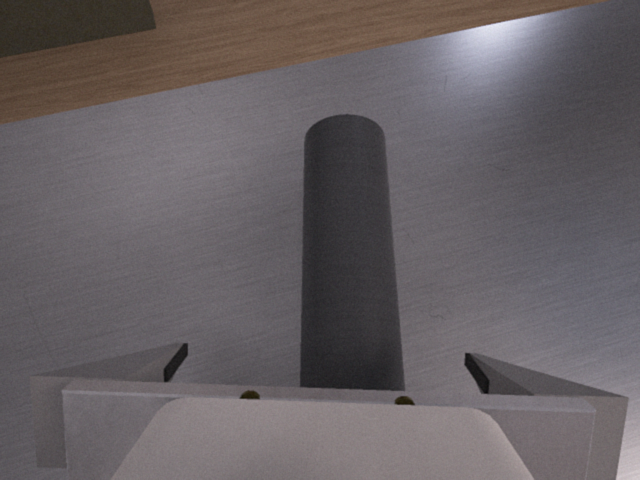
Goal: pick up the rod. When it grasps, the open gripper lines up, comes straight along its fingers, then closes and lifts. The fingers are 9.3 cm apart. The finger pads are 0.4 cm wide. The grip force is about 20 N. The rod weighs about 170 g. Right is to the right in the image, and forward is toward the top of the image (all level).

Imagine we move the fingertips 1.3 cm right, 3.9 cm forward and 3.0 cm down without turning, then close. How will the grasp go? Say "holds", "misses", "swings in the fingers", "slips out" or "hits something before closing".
holds
